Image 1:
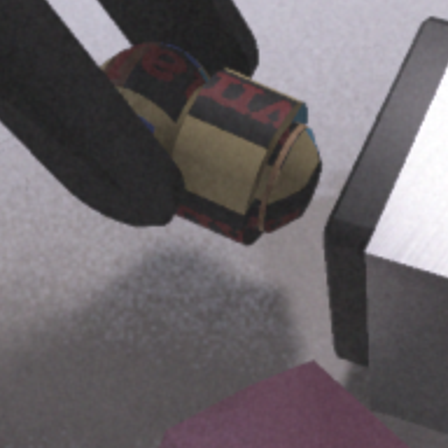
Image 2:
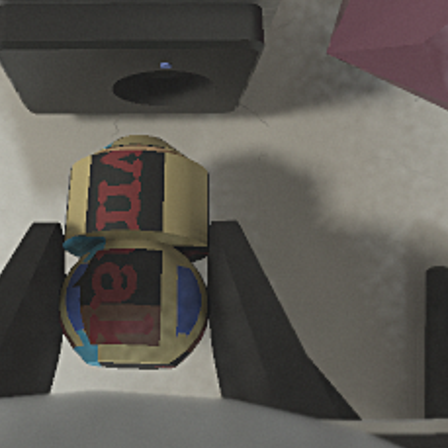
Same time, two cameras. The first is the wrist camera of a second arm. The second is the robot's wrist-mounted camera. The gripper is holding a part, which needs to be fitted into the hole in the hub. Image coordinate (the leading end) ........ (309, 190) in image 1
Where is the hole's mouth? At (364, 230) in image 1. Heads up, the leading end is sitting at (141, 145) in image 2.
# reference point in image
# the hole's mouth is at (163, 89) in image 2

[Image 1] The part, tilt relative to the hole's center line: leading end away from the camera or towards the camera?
away
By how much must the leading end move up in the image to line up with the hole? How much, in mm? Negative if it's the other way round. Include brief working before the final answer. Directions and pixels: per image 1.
Leading end at (309, 190), hole at (364, 230)
Gap along the axis ≈ 11.9 mm
Pushed straight in, it lands at (373, 208)
Its miss has a component of 23.1 px up in the image
Scale that way ≈ 5.91 px/mm
Offset = 23.1 / 5.91 = 3.9 mm
=> -3.9
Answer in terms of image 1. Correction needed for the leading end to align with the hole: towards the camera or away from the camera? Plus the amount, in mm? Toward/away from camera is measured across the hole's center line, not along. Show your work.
Image 1: leading end at (309, 190), hole at (364, 230)
Image 2: leading end at (141, 145), hole at (163, 89)
Let g be the gap along the axis, d the offset away from image 1's camera, and s the offset downward in image 1
s ≈ -3.9 mm
In image 1 it looks 11.0 mm out along the axis: 0.98 g - 0.22 d = 11.0
In image 2 it looks -4.7 mm across the axis (right is positive): -0.59 d + 0.8 s = -4.7
Solving: g = 11.8 mm, d = 2.7 mm
=> 2.7 mm towards
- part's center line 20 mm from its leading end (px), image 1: (205, 144)
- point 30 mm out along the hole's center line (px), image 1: (204, 182)
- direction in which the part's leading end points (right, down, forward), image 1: [0.91, 0.41, -0.04]
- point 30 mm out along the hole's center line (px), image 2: (166, 238)
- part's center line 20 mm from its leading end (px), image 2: (136, 246)
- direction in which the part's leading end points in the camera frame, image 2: [0.03, -0.89, 0.46]
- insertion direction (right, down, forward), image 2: [-0.01, -0.95, 0.32]
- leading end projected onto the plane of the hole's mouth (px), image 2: (141, 89)
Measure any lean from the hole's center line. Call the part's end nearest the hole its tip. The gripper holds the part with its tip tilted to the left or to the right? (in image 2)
The tip is tilted to the right.
